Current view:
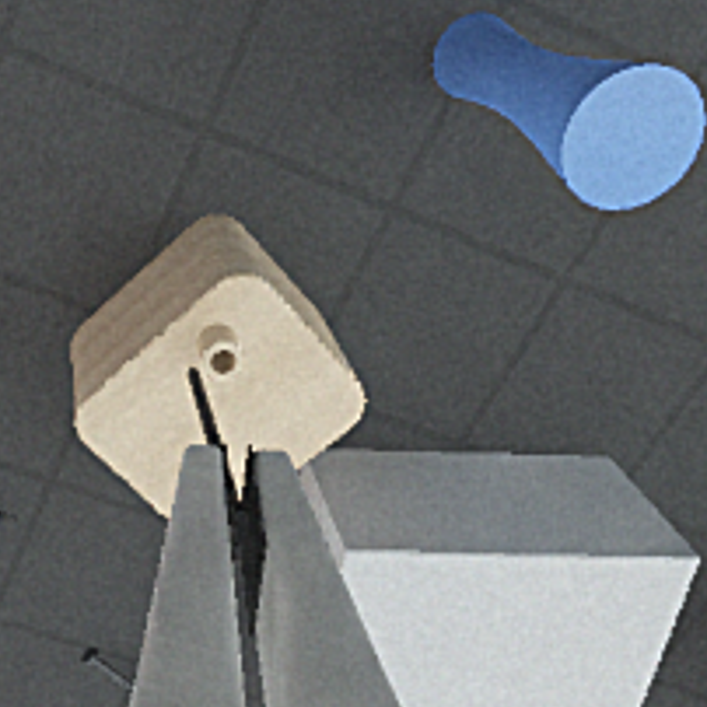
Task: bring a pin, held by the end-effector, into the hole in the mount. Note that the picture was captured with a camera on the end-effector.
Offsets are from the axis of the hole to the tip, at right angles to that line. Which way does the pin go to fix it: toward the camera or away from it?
Away from the camera, 2.3 mm.
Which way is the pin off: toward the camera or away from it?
Toward the camera, 2.3 mm.
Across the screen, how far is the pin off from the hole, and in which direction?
6.2 mm to the left
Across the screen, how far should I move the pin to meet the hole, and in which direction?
6.2 mm to the right
